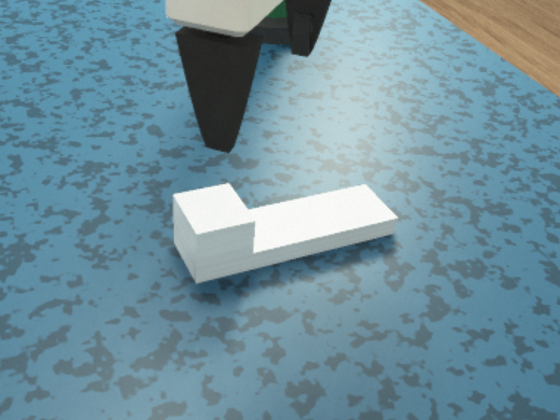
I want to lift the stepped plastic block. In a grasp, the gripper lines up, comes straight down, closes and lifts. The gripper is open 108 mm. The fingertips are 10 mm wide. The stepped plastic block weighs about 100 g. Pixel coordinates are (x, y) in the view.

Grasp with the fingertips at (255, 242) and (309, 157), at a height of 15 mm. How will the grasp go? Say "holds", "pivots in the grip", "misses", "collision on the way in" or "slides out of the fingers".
collision on the way in
